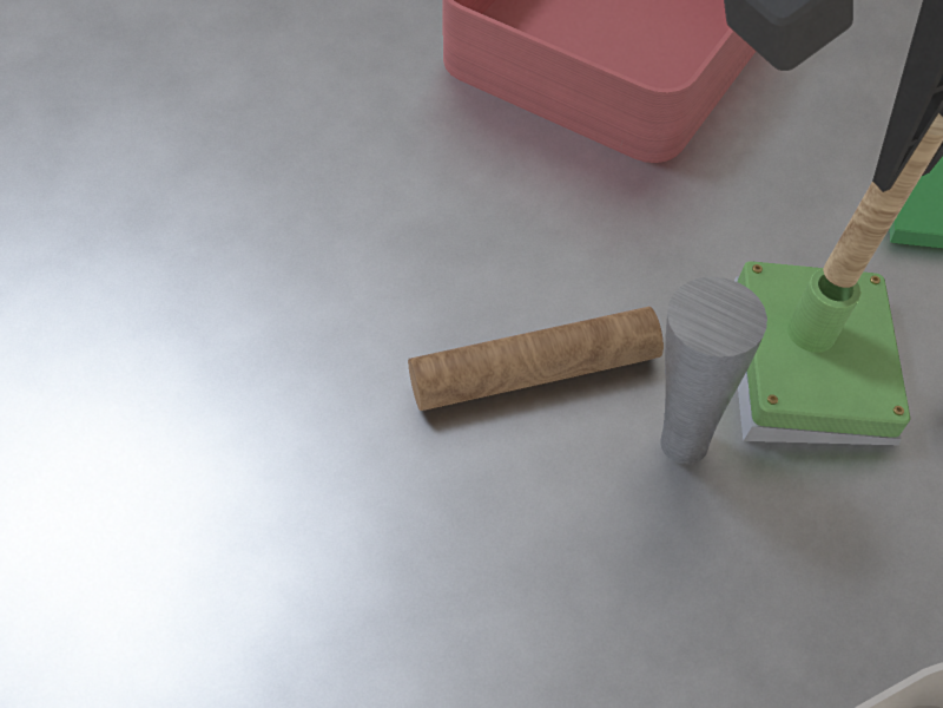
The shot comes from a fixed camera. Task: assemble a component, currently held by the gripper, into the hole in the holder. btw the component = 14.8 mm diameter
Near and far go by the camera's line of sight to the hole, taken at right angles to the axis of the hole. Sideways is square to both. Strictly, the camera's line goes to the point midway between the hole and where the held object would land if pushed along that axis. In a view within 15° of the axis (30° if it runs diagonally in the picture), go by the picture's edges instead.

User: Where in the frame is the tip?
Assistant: (840, 273)

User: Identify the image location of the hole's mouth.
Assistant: (835, 286)

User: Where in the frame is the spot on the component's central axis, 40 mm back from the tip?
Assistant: (880, 206)

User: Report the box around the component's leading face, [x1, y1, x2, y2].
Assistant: [823, 260, 857, 287]

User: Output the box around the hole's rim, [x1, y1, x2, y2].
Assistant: [818, 272, 853, 301]

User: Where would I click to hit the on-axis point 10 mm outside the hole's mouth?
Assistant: (843, 272)

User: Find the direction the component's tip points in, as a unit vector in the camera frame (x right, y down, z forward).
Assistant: [-0.18, 0.61, 0.77]

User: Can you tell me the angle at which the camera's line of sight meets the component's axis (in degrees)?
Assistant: 49°

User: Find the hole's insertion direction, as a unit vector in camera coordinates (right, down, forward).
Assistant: [-0.11, 0.57, 0.81]

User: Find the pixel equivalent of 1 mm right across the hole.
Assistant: 2.4

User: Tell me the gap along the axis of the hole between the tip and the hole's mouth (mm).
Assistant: 8.0 mm

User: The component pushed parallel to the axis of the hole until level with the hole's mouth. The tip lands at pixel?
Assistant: (834, 285)

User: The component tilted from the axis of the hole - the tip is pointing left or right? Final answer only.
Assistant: left

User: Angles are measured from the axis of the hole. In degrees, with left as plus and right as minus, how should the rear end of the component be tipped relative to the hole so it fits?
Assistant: +2°

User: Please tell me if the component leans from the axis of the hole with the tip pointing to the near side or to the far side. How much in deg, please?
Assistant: near side, 5°

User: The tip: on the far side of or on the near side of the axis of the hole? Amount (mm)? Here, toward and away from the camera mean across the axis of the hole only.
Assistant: far side, 0.3 mm

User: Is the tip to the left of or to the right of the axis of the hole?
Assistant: left

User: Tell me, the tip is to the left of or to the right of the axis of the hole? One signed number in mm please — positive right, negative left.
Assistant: -0.9
